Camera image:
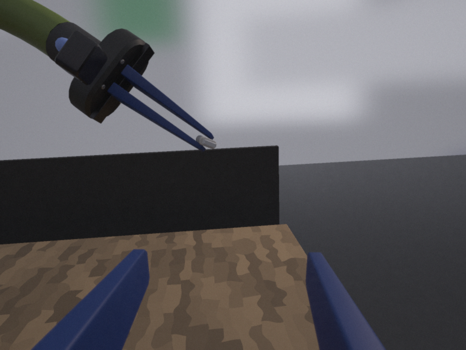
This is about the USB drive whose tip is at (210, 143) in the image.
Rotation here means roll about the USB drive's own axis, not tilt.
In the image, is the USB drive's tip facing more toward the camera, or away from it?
toward
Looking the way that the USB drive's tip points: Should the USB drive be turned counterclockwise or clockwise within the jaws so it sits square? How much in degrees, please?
counterclockwise, 16°
